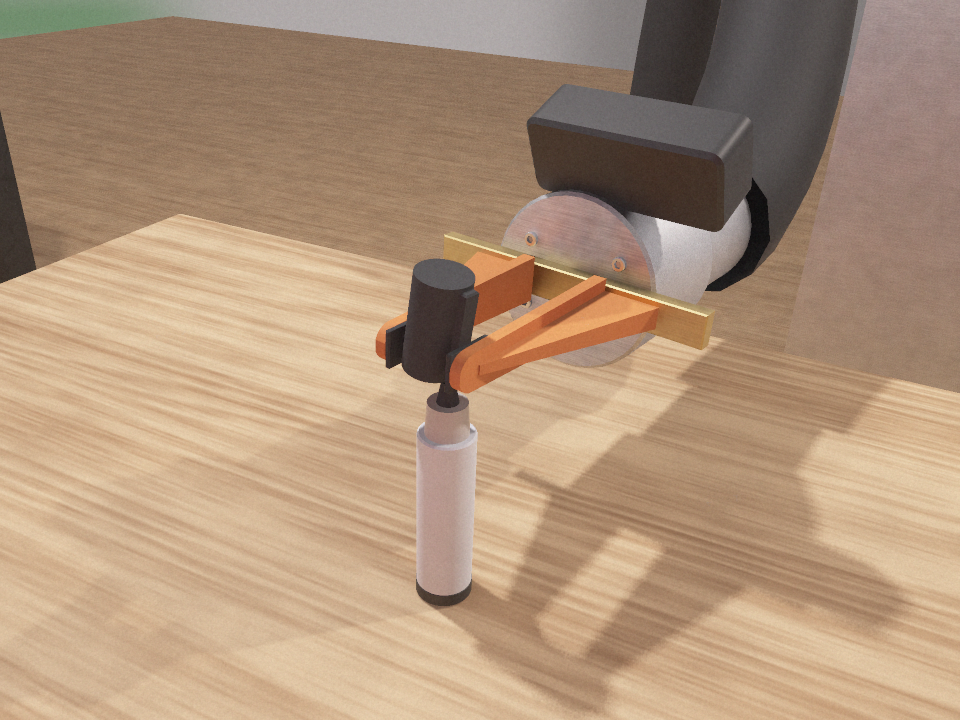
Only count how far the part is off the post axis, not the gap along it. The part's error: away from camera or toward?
Away from the camera.

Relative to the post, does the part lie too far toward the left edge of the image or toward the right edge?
It lies too far toward the left edge.

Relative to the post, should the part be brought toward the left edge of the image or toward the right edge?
It should be brought toward the right edge.

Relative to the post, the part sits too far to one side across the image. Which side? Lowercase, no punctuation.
left

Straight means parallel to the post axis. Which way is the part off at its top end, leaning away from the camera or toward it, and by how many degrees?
Toward the camera, 5°

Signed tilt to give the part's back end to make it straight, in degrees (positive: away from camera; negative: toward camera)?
+5°

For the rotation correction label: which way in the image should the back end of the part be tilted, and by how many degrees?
Left, 7°
